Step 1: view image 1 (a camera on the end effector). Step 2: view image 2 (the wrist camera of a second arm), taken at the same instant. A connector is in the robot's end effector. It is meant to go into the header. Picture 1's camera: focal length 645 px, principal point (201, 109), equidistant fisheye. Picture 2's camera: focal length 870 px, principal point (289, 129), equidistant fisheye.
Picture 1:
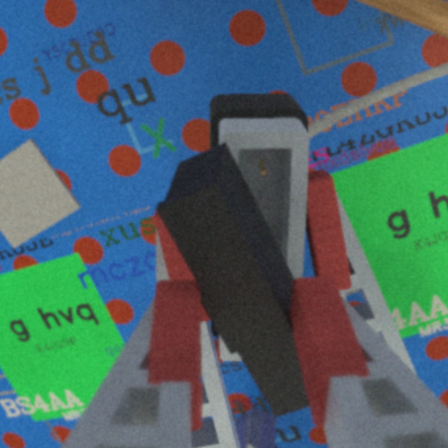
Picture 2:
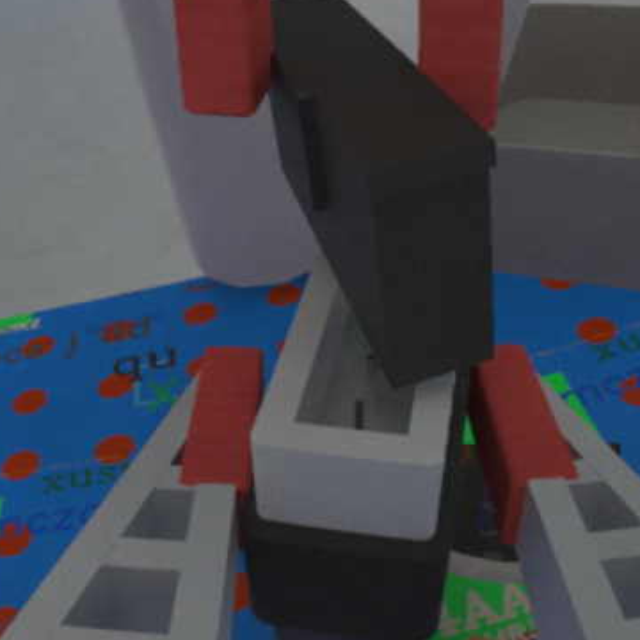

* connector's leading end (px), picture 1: (253, 249)
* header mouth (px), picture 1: (262, 255)
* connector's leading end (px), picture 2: (369, 249)
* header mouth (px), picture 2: (385, 283)
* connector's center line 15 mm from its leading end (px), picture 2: (351, 107)
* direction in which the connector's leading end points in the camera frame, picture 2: [0.15, 0.89, 0.43]
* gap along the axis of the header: 2.2 mm
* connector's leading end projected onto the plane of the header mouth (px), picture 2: (368, 268)
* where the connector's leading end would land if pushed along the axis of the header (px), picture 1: (251, 244)

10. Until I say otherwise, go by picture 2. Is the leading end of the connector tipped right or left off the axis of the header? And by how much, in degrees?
right, 6°

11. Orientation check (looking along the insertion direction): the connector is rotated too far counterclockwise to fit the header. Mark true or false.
True

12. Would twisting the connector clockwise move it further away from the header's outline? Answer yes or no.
No

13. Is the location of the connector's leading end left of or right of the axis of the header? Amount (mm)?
left, 1.6 mm

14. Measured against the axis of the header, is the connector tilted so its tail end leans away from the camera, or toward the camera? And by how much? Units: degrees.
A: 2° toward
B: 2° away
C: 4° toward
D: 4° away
A

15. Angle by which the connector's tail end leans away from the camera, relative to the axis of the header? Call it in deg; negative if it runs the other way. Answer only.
-2

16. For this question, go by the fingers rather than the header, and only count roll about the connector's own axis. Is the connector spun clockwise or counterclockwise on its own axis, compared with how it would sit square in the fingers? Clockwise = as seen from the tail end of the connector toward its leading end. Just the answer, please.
counterclockwise

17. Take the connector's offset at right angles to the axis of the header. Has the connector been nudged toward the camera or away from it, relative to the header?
Away from it

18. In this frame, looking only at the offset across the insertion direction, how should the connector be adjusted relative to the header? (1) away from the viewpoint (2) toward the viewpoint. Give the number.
2
